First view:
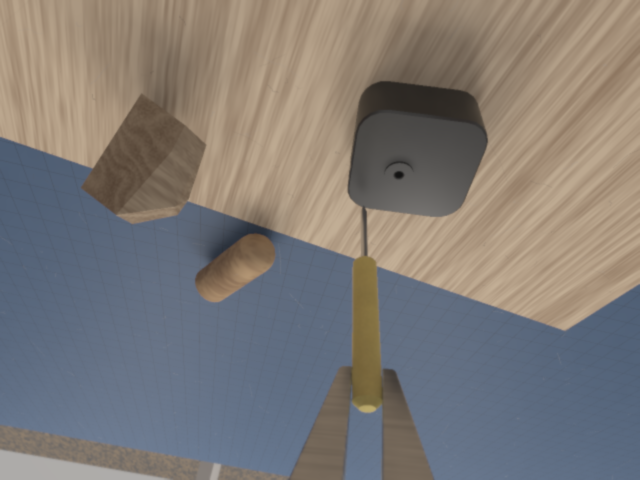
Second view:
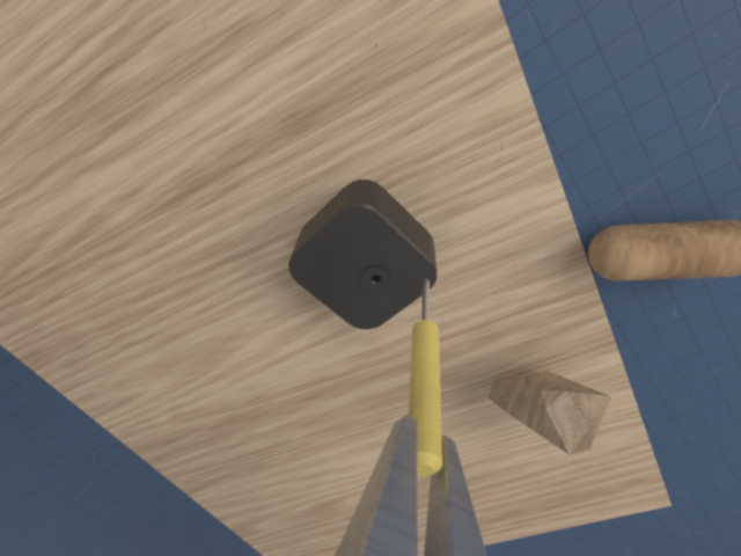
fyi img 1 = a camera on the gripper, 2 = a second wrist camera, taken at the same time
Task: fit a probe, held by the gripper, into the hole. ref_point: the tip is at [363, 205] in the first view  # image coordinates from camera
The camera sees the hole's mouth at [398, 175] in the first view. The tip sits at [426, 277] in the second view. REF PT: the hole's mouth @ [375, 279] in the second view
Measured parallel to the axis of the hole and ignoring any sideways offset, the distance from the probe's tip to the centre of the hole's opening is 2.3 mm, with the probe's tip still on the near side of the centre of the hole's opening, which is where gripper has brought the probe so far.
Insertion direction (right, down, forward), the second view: [0.05, -0.57, 0.82]
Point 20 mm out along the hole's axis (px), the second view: [373, 309]
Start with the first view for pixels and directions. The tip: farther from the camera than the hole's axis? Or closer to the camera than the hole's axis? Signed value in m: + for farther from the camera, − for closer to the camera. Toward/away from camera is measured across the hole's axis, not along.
0.0141
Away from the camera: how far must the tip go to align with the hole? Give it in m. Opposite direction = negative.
-0.0141
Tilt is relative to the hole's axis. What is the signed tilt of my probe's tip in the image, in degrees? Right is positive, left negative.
-3°
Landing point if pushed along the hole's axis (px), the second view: [425, 274]
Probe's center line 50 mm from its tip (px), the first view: [365, 299]
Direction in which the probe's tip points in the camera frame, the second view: [0.09, -0.54, 0.84]
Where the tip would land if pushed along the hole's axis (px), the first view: [363, 202]
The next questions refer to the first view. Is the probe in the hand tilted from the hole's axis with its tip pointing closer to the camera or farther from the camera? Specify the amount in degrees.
0°
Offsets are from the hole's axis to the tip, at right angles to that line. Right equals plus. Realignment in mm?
14.3 mm
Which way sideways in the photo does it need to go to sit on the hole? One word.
right
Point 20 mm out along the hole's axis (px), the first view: [399, 207]
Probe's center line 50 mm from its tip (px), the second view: [425, 363]
